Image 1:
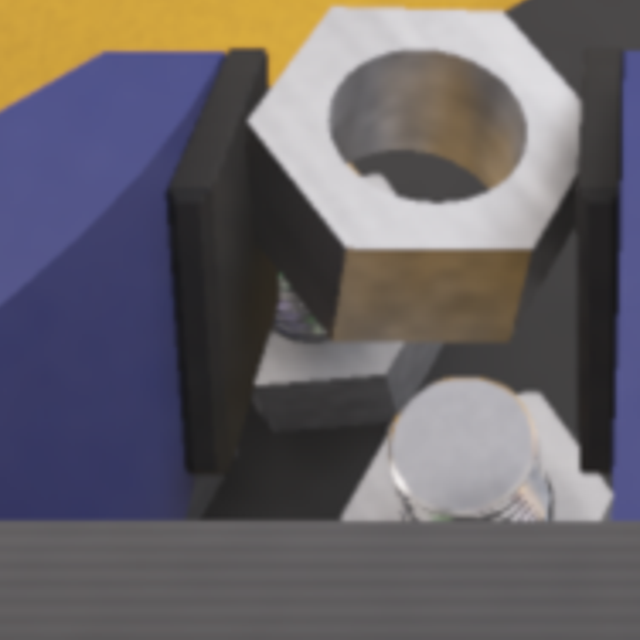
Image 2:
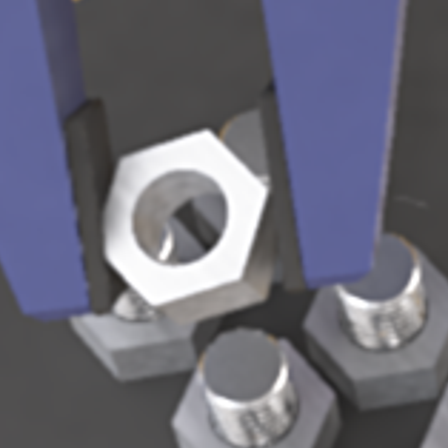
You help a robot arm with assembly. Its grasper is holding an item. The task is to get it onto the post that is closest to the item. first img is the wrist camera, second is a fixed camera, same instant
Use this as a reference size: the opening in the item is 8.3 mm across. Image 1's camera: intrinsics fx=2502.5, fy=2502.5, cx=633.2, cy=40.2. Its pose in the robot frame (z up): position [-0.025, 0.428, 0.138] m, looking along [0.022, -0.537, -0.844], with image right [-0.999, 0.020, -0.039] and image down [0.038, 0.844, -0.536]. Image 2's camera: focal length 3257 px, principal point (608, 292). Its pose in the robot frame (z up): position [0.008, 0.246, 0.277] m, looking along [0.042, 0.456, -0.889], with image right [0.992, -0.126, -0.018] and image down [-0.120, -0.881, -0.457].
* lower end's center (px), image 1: (409, 224)
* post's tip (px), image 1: (462, 443)
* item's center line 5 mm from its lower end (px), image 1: (423, 151)
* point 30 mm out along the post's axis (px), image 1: (391, 152)
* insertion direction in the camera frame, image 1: [0.04, 0.54, 0.84]
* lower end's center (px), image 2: (208, 241)
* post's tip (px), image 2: (242, 367)
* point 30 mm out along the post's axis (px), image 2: (198, 203)
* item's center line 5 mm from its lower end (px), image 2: (187, 223)
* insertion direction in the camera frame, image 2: [0.02, 0.46, 0.89]
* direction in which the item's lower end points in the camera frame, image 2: [0.21, 0.27, 0.94]
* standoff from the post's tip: 24 mm
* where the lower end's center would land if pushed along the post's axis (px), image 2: (242, 367)
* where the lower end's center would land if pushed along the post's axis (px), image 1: (462, 442)
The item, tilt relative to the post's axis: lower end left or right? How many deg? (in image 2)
14 deg right
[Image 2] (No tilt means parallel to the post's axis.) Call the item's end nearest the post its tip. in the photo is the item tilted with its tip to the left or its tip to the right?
right
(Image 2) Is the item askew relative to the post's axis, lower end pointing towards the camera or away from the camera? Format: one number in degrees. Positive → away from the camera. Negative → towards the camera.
+8
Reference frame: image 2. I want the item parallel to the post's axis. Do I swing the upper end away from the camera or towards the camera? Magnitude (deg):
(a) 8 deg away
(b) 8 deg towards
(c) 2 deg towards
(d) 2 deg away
a
